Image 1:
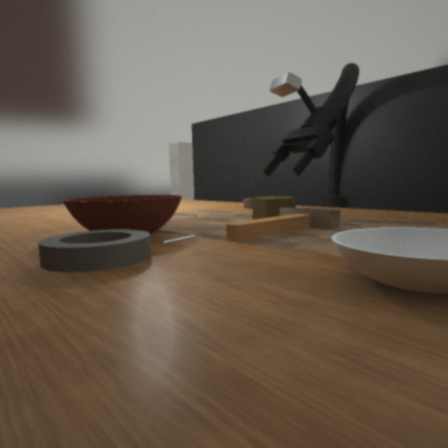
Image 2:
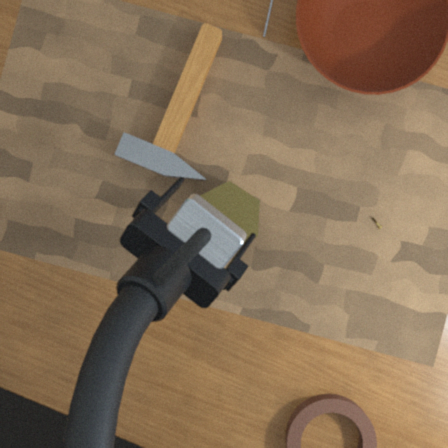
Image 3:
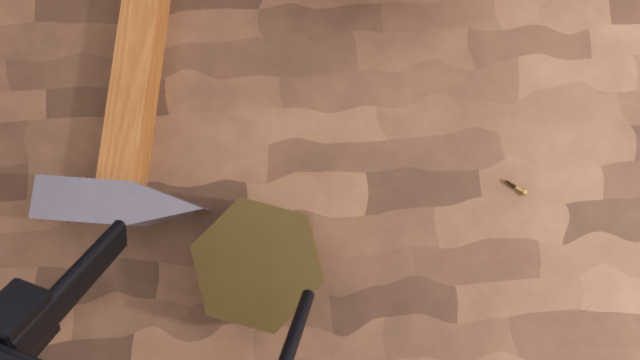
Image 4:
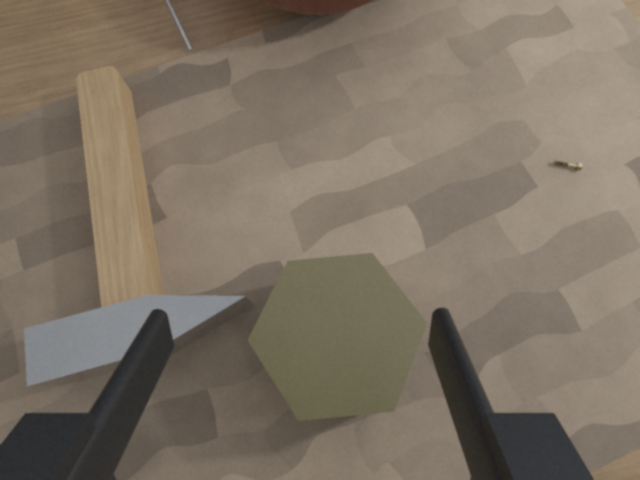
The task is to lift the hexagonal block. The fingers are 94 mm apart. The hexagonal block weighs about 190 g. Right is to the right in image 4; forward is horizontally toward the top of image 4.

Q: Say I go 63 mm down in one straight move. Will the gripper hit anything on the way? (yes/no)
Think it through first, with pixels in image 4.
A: Path of the gripper's tip: (300, 327) to (308, 341)
Height above the table: 92 mm to 28 mm
After 41 mm, a finger hits the hexagonal block at (413, 355).
Answer: yes
